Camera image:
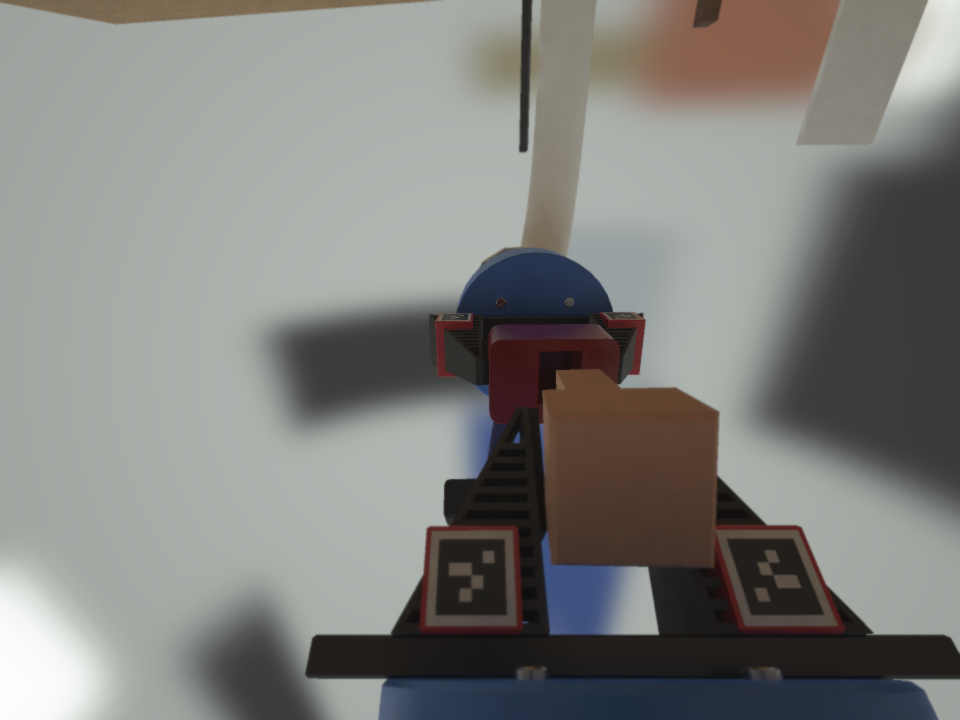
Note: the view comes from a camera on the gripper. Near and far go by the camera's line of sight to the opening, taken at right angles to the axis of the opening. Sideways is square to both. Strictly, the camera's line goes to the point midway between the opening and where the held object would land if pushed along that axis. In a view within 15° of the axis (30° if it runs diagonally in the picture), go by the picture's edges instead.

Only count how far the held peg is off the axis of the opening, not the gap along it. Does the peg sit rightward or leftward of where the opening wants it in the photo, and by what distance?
Rightward, 2.4 mm

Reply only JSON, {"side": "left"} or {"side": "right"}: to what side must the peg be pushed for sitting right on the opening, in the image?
{"side": "left"}

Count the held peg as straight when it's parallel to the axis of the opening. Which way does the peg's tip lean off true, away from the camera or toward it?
Away

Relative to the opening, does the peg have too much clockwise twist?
No.

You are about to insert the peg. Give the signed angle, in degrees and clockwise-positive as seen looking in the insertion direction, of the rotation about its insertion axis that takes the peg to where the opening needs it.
+2°
